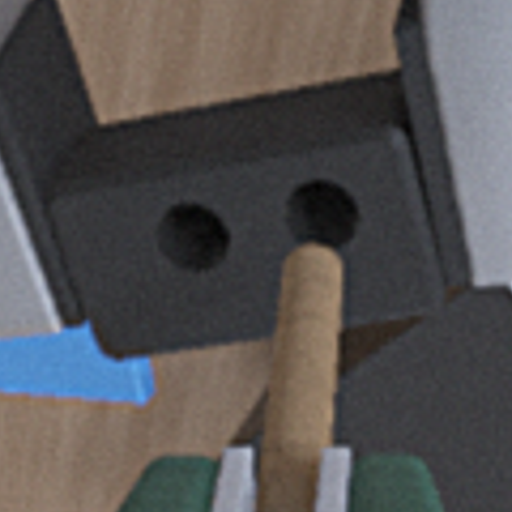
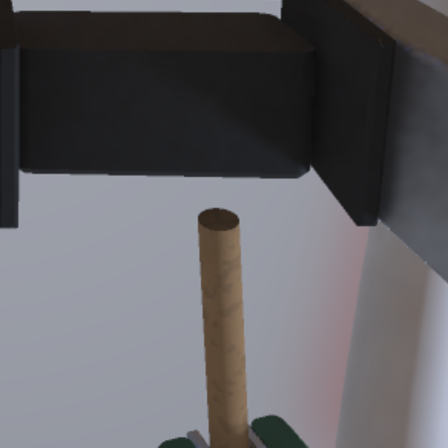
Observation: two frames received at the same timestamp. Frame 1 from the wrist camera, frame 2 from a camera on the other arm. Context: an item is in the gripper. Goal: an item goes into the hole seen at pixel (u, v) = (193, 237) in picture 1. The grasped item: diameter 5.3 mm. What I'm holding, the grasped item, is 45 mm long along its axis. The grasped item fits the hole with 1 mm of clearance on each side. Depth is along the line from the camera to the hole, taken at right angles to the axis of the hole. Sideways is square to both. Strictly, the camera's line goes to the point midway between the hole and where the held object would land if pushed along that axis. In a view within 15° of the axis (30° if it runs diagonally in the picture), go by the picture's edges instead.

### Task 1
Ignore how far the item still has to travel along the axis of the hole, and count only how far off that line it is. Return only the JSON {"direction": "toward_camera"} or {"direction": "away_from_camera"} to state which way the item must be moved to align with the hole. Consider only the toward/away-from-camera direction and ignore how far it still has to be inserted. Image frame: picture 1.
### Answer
{"direction": "away_from_camera"}

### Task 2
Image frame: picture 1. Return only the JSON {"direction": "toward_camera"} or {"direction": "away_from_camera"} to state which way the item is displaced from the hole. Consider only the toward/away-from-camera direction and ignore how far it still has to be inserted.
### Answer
{"direction": "toward_camera"}

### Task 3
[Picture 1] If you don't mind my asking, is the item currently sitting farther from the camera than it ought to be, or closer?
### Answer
closer

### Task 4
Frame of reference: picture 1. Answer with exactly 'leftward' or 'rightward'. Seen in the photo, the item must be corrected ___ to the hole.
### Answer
leftward

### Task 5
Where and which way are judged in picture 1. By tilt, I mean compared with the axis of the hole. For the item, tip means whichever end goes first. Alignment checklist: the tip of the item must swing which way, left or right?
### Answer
right
